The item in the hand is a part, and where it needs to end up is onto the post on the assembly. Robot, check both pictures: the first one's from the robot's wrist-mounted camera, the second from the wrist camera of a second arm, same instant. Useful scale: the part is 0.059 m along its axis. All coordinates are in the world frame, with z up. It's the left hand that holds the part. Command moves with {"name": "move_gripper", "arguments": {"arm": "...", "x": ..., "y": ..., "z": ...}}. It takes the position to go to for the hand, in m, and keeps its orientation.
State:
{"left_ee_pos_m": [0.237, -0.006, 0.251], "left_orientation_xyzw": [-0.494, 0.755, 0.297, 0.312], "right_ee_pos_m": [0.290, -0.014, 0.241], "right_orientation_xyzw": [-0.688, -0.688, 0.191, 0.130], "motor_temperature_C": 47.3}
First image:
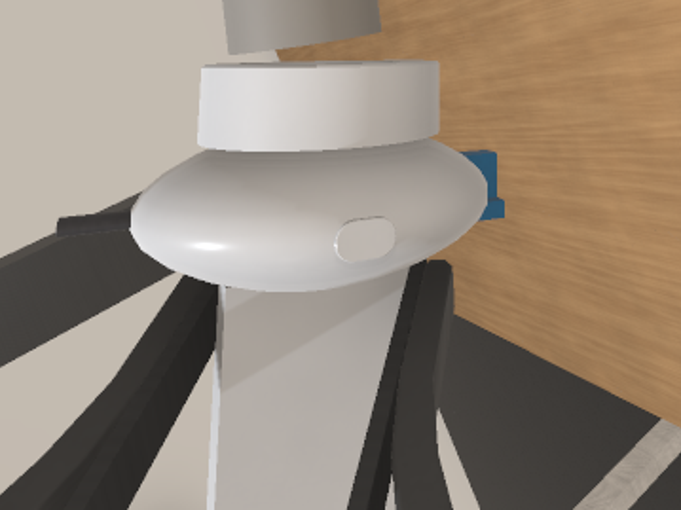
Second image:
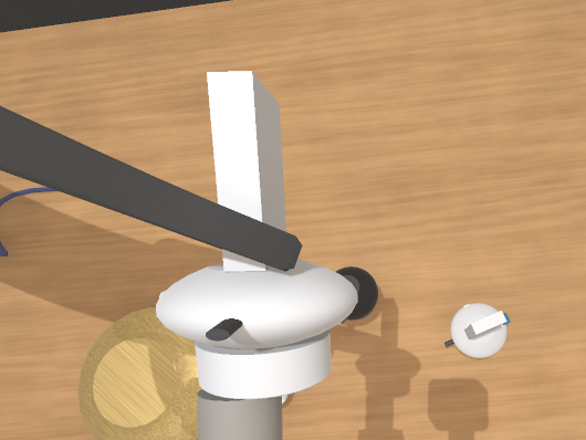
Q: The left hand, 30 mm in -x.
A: {"name": "move_gripper", "arguments": {"arm": "left", "x": 0.207, "y": -0.006, "z": 0.251}}
